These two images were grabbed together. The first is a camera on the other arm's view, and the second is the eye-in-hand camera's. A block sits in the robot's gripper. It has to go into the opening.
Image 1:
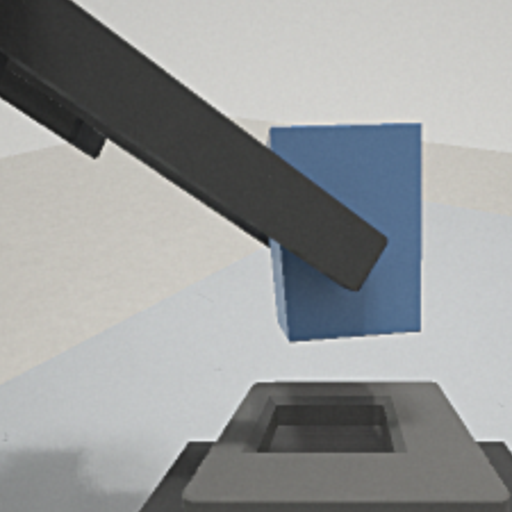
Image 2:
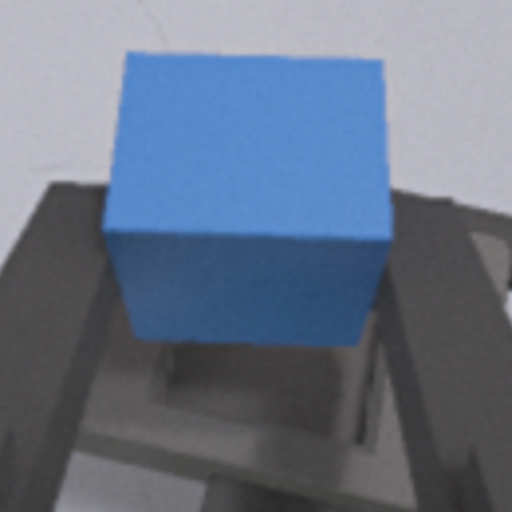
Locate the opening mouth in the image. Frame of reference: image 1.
x=327, y=419
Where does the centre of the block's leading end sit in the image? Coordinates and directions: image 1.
x=340, y=327
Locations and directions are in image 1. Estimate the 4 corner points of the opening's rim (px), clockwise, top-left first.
x=275, y=397, x=383, y=397, x=396, y=448, x=253, y=448
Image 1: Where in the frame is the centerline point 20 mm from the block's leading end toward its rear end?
x=335, y=229
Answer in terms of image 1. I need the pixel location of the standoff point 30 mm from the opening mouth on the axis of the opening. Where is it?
x=325, y=280
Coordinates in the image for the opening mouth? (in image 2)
x=277, y=341
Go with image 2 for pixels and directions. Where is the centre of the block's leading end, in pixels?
x=249, y=265
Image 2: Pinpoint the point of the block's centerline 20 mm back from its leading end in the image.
x=250, y=201
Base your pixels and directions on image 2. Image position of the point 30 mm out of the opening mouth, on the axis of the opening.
x=292, y=259
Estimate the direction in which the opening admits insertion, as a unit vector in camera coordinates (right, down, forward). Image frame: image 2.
[-0.03, 0.51, 0.86]
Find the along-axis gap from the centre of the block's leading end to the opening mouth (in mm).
19.6
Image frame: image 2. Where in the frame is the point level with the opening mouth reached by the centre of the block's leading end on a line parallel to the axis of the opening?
x=245, y=317
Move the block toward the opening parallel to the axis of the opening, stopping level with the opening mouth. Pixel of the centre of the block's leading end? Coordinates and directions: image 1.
x=341, y=410
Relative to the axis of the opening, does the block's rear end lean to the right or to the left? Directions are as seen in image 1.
Left
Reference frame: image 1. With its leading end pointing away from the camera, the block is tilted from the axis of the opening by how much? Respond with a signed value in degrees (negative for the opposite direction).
-2
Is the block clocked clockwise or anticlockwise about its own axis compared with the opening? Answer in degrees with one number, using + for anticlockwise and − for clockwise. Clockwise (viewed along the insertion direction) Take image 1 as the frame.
11
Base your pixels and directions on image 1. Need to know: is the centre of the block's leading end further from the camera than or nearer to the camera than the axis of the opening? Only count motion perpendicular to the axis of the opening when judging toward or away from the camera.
Further
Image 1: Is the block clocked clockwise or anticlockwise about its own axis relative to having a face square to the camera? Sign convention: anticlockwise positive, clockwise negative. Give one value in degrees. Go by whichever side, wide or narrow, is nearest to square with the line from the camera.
10
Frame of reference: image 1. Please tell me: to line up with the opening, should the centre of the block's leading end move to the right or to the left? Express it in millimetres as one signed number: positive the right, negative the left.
-3.2
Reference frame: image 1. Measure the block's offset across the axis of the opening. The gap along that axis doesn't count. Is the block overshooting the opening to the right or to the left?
right
